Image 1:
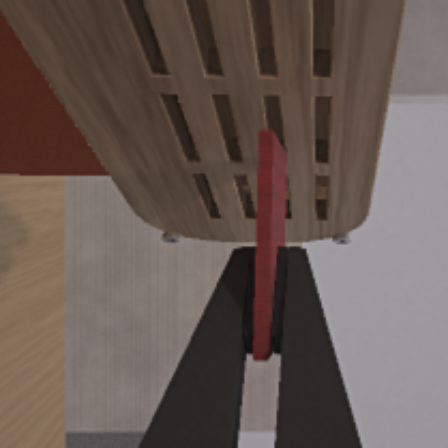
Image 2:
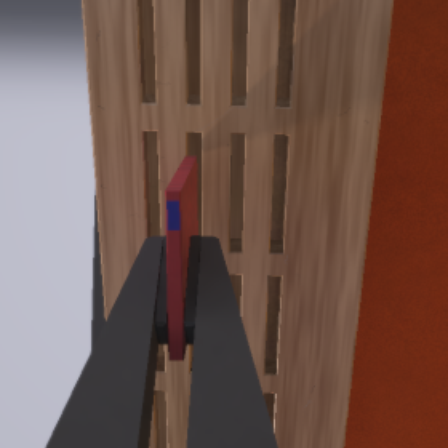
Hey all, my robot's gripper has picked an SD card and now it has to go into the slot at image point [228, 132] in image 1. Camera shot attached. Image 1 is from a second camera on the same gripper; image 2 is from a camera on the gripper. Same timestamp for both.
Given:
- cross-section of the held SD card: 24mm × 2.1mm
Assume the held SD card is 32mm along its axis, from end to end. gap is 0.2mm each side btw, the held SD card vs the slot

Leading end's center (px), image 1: (274, 143)
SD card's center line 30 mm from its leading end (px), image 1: (269, 336)
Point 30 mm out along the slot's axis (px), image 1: (215, 313)
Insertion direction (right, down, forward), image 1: [0.00, -0.91, 0.41]
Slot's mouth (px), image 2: (236, 195)
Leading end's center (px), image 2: (192, 222)
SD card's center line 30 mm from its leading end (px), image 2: (175, 273)
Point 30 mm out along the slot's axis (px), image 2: (231, 295)
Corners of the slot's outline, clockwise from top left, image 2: (231, 133), (245, 134), (242, 252), (229, 252)
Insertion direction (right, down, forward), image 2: [0.00, -0.43, 0.90]
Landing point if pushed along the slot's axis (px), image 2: (193, 212)
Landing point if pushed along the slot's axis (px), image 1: (275, 122)

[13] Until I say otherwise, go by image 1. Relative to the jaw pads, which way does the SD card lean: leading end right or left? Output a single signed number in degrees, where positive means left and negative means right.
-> -0.6

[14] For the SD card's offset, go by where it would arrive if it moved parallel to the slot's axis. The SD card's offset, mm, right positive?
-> 7.4 mm

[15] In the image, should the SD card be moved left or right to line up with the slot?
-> Left

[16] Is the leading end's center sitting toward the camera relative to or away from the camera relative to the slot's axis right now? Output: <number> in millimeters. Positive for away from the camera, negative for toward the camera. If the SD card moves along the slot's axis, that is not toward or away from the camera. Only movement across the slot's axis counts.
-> -4.5

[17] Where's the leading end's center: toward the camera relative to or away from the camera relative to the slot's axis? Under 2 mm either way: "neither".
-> Toward

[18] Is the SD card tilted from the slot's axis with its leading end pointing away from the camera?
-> No

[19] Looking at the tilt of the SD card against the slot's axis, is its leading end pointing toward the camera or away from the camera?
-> Toward

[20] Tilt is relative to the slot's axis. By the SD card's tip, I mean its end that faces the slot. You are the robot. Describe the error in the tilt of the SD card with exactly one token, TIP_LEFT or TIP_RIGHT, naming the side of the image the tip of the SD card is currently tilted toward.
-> TIP_LEFT

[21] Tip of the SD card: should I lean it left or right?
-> Right.

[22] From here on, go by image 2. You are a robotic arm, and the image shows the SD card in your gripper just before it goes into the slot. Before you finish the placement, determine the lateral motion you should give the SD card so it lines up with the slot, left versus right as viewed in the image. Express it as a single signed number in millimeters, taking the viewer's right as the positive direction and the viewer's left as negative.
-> +7.5 mm
